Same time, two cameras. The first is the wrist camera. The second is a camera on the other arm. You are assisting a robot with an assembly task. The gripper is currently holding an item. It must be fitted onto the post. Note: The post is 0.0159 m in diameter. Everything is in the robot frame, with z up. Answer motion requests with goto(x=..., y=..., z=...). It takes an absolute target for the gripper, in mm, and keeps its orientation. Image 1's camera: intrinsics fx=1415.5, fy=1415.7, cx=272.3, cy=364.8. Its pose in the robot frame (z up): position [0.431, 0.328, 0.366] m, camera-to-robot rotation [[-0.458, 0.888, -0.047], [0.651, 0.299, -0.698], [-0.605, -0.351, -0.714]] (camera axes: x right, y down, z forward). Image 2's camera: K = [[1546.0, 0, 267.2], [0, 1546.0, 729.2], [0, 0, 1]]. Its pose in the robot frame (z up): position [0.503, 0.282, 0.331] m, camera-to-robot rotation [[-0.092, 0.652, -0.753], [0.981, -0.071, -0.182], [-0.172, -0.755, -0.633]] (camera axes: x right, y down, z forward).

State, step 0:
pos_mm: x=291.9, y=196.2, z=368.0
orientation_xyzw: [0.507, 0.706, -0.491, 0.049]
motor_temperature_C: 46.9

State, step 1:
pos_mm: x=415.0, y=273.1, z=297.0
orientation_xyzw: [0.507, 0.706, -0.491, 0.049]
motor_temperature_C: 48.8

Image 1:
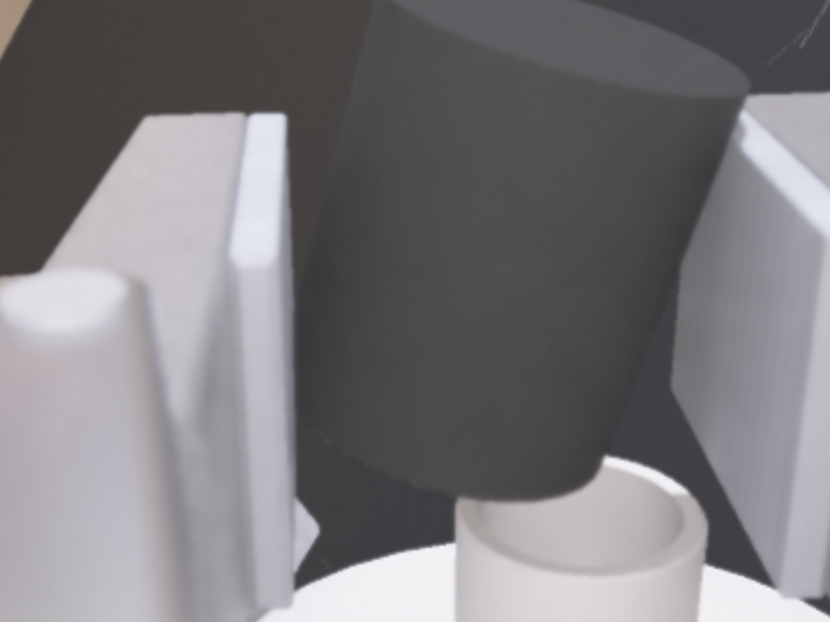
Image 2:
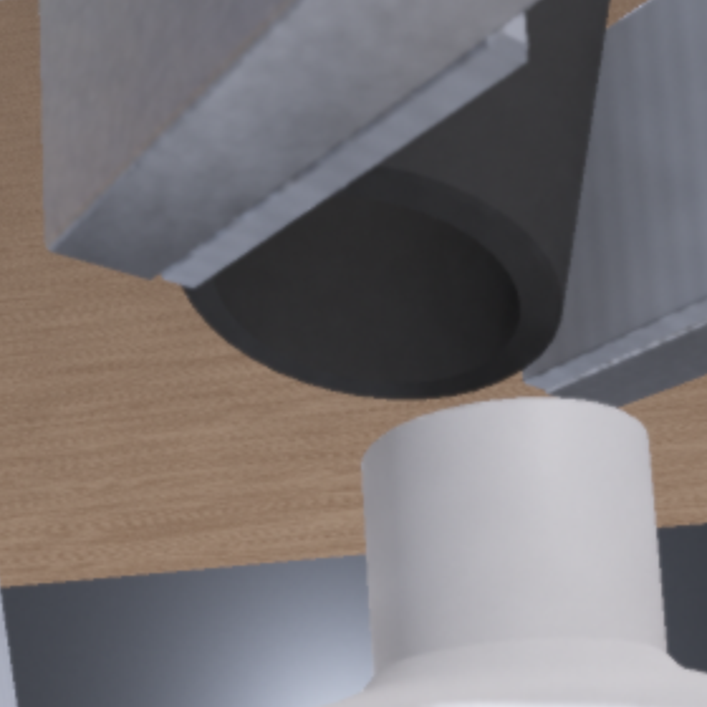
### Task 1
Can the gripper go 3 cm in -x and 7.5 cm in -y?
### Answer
goto(x=385.0, y=198.1, z=297.0)
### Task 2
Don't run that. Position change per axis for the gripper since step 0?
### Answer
x=123.1, y=76.9, z=-71.0
